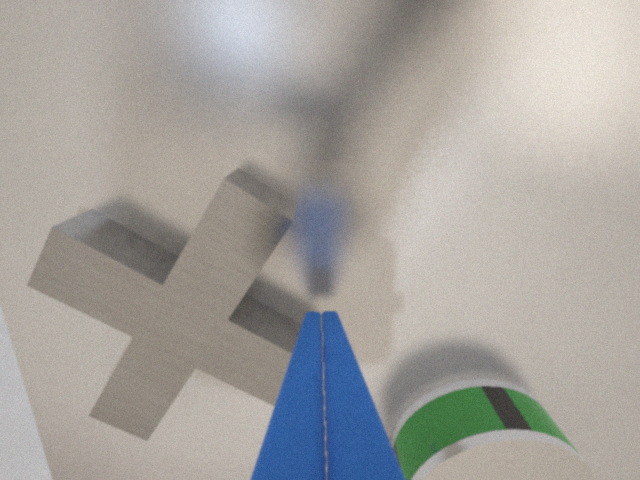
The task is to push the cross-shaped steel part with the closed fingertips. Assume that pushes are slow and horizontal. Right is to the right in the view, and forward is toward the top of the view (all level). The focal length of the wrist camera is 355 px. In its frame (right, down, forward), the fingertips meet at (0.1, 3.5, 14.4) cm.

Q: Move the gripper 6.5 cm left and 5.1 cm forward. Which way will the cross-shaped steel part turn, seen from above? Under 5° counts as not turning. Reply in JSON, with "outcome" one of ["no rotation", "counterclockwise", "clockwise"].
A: {"outcome": "counterclockwise"}

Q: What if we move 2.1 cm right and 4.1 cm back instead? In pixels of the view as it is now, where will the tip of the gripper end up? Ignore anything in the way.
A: (368, 406)
